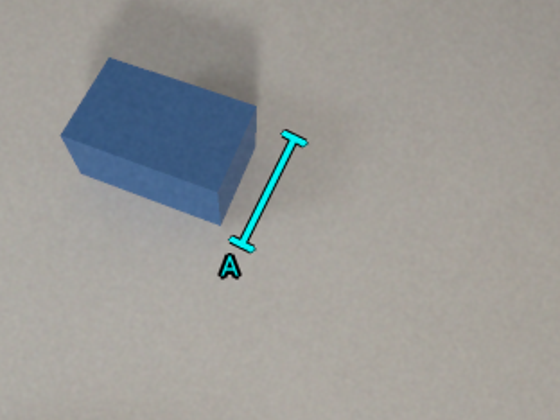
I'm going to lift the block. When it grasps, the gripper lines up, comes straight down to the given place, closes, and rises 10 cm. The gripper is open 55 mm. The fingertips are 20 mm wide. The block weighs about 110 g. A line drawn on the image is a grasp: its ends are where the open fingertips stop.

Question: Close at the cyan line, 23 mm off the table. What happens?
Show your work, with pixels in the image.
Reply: Open fingertips: (241, 244) and (294, 138)
Way in: clear.
Between the pads: nothing. They close 6 mm to the side of it.
Answer: The fingers miss it, and close on air.
